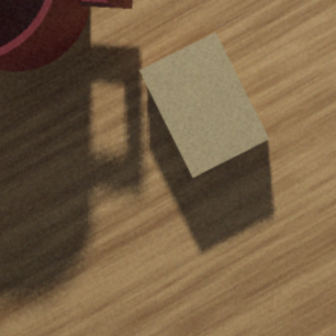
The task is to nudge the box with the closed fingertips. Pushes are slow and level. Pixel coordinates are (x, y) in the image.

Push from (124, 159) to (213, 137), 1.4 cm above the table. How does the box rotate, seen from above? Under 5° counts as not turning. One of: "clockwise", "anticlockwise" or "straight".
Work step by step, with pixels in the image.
In the image, it goes mostly right.
The center of mass is at (205, 104).
The push's line passes below the center of mass.
Pushing right, below the center of mass, turns it counterclockwise.
Answer: anticlockwise
